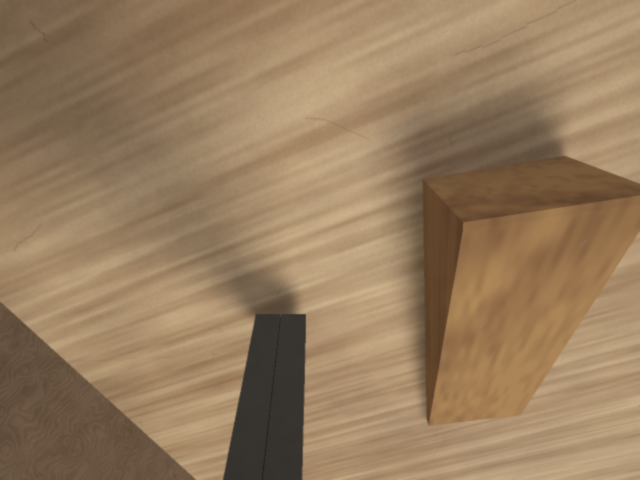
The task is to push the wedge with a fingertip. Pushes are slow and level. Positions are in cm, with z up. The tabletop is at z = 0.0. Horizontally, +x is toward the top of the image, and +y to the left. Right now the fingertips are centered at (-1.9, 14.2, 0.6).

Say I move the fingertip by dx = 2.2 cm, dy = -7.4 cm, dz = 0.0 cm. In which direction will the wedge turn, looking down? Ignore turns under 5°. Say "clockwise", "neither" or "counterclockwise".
clockwise
